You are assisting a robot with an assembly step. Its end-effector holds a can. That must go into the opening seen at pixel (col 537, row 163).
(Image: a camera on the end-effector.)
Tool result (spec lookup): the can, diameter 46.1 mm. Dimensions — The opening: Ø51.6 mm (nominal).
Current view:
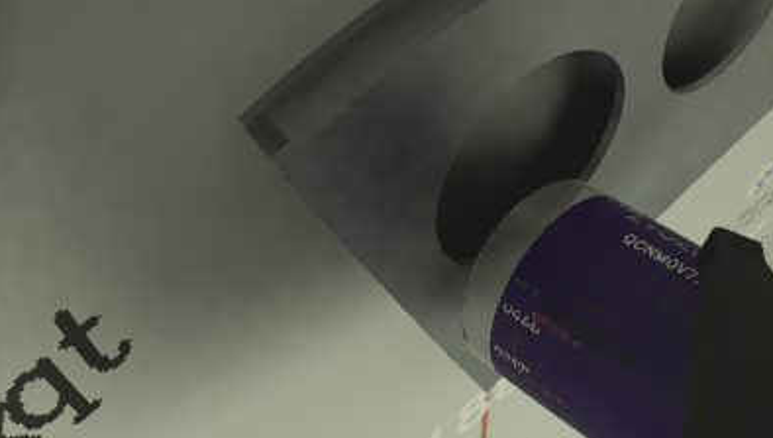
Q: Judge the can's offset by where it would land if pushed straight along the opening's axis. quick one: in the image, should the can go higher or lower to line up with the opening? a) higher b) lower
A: a
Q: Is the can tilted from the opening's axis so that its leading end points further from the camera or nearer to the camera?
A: further
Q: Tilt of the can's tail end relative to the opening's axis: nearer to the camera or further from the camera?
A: nearer
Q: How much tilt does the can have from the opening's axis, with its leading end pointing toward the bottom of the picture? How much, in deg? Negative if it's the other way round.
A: 8
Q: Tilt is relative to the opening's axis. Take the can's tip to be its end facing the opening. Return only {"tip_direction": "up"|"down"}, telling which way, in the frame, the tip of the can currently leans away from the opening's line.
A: {"tip_direction": "down"}
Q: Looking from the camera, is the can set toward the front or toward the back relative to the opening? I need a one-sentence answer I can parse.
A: It is set toward the back.
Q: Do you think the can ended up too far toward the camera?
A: No
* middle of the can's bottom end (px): [529, 268]
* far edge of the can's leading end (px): [562, 288]
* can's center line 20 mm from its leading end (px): [598, 312]
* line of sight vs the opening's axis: 62°
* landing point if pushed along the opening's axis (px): [514, 255]
